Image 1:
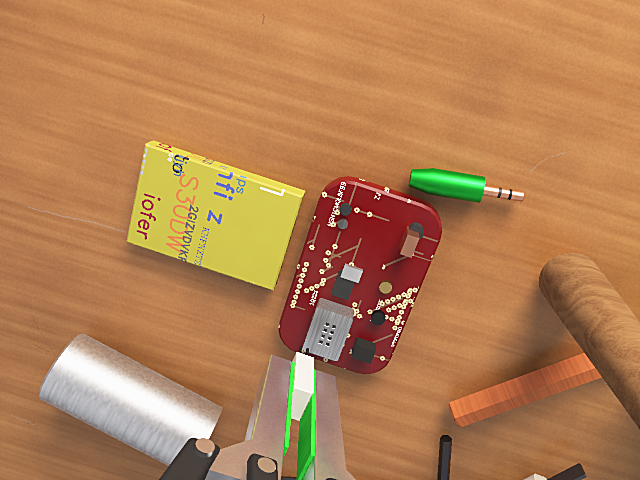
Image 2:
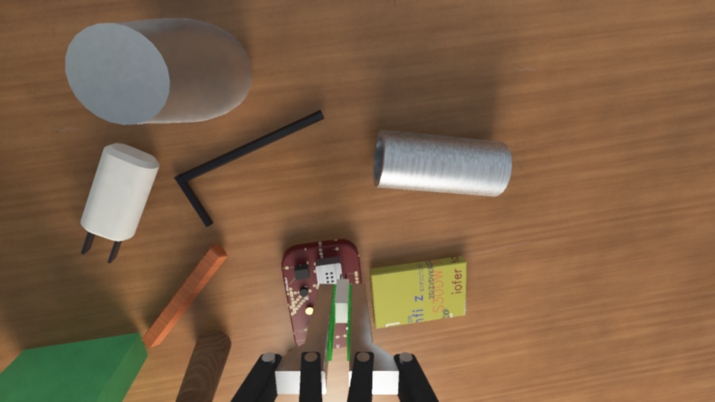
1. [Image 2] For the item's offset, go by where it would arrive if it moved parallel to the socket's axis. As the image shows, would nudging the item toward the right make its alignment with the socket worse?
Yes
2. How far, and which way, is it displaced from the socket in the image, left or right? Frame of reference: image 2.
7.1 mm right
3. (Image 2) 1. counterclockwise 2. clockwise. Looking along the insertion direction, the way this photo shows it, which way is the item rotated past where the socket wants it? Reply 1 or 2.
2
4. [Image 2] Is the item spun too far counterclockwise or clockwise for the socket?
Clockwise
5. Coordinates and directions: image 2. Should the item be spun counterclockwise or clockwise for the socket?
Counterclockwise
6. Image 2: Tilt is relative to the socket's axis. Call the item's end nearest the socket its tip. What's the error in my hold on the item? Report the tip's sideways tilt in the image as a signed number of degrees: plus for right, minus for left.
7°
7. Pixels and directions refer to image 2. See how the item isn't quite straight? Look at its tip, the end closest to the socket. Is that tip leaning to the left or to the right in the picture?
Right
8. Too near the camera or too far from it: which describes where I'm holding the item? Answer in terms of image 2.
Too near the camera.
